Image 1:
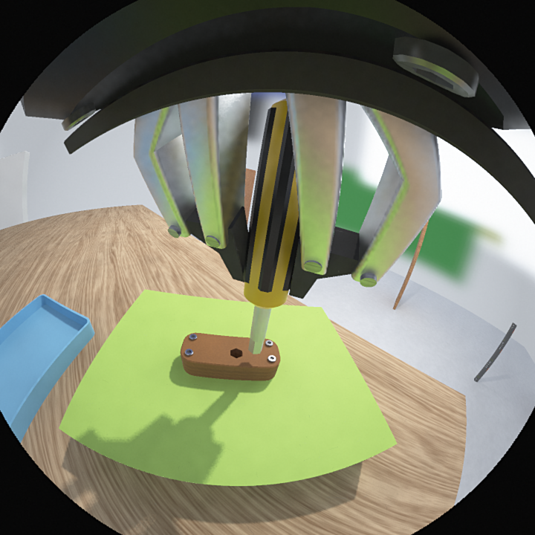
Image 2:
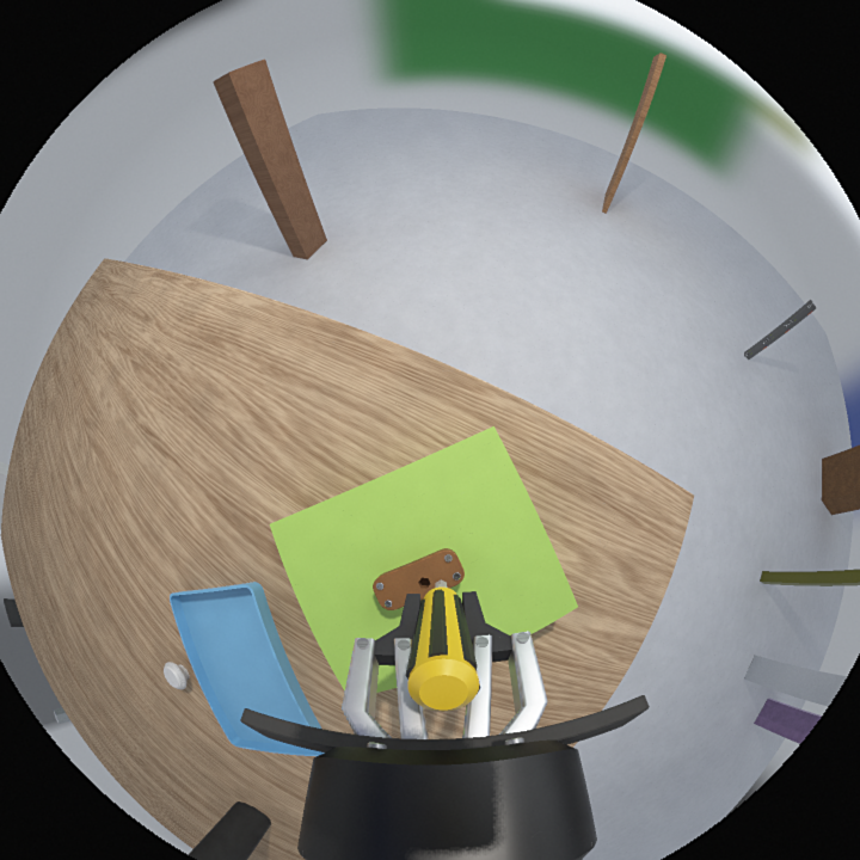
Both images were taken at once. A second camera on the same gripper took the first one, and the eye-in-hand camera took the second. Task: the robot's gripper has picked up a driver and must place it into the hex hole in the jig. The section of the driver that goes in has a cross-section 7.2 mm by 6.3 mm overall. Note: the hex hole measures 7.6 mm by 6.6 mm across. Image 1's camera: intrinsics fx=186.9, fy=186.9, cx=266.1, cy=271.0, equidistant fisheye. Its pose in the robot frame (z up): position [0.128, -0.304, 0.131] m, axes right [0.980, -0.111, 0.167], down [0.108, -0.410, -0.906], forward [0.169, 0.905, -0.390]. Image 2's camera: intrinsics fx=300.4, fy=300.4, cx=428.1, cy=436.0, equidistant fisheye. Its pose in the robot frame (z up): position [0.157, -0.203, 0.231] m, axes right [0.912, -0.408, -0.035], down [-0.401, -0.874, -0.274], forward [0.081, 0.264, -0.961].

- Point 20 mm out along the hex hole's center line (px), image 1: (239, 326)
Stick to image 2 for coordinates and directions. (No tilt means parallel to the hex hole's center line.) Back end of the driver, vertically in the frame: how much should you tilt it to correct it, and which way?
3°, up
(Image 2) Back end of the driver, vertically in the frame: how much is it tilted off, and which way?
3°, down
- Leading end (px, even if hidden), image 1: (255, 349)
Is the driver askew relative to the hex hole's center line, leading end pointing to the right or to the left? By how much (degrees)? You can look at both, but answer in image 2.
0°
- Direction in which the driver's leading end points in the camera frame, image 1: [-0.15, 0.89, 0.43]
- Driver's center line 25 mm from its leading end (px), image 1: (262, 312)
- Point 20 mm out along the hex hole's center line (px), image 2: (422, 590)
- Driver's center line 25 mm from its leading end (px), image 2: (441, 598)
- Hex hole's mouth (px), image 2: (424, 583)
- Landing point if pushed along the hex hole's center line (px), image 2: (441, 582)
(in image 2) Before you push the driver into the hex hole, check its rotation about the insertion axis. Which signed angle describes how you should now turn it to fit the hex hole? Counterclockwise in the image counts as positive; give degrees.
+22°
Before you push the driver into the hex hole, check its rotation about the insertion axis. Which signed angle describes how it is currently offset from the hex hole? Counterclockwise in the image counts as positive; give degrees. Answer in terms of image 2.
-22°
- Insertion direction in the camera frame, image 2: [0.04, 0.27, 0.96]
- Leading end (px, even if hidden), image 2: (441, 585)
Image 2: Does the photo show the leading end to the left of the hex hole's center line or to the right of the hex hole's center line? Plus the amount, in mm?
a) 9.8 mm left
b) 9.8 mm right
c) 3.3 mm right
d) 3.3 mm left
b
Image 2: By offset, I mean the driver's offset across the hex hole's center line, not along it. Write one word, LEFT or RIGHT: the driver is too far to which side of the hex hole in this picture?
RIGHT
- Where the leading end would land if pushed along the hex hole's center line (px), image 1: (253, 359)
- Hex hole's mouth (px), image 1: (236, 353)
